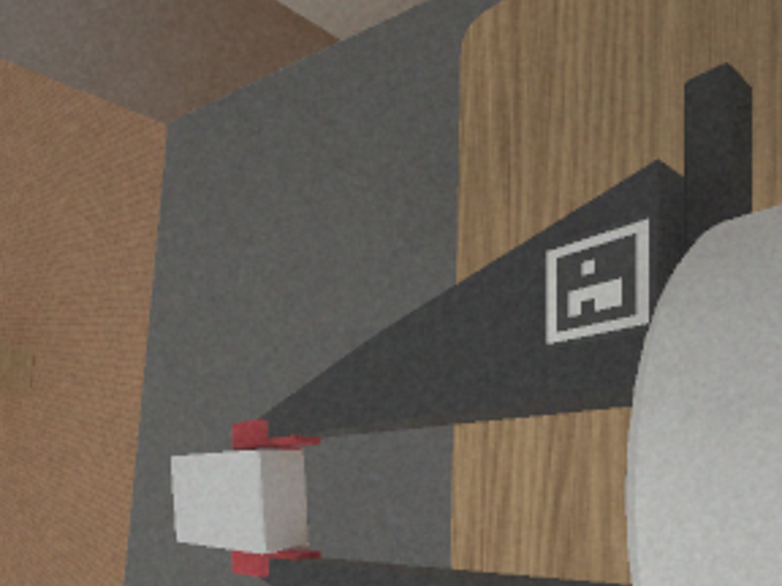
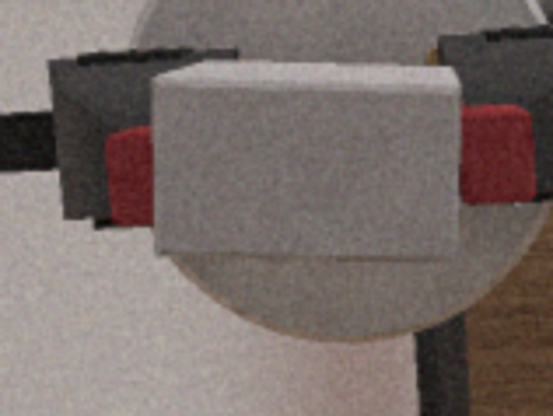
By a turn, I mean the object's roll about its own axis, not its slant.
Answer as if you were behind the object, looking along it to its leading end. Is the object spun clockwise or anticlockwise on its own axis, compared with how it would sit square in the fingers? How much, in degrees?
anticlockwise, 4.9°

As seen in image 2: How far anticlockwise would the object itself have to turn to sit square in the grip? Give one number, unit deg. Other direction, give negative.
4.9

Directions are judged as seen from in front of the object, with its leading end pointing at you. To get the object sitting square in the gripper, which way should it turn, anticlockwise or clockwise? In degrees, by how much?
anticlockwise, 4.9°
